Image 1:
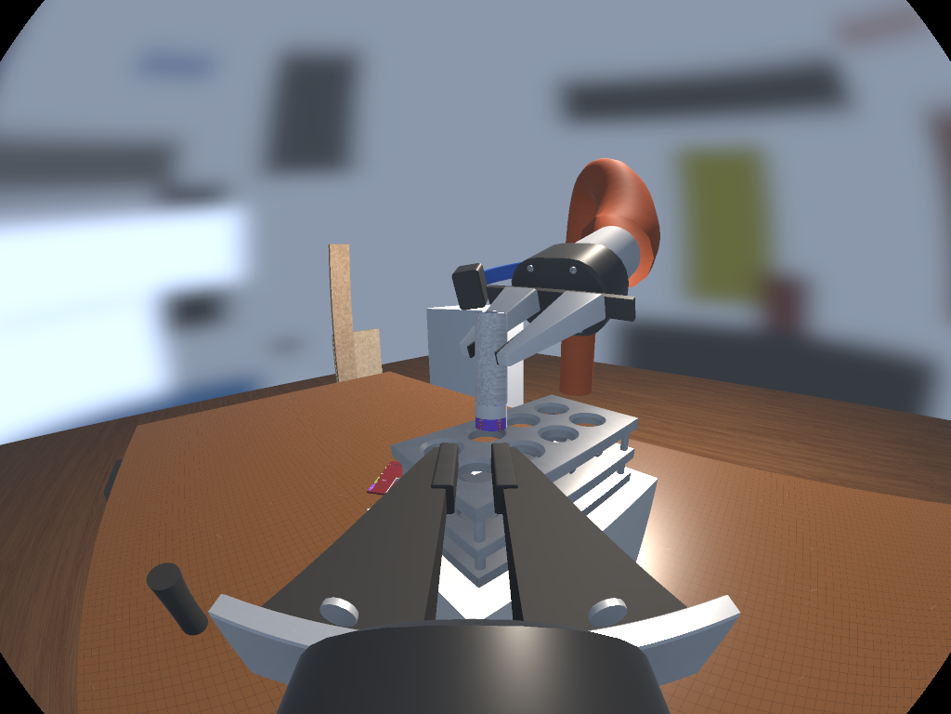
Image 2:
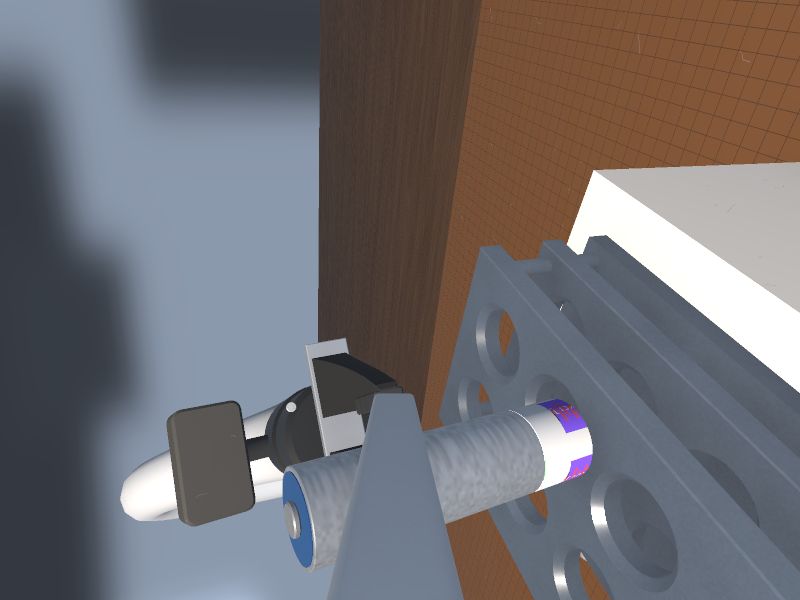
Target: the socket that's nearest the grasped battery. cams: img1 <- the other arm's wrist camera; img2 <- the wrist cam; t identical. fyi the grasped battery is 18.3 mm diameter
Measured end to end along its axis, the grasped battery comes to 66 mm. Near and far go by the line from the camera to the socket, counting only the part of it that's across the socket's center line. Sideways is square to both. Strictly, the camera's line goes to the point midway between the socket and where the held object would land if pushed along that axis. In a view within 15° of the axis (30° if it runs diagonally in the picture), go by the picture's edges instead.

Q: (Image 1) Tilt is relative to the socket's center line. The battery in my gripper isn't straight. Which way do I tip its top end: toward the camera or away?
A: Toward the camera.

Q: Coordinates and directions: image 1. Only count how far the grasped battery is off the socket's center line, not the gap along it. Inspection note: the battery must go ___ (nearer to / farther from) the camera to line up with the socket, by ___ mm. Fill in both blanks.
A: Nearer to, 4.8 mm

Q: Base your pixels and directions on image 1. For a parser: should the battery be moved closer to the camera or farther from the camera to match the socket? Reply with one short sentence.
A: It should be moved closer to the camera.

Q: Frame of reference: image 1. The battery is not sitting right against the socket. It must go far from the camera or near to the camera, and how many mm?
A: Near to the camera, by 4.8 mm.

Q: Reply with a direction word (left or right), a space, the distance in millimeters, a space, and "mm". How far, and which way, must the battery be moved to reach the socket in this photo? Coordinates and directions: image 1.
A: left 3.4 mm
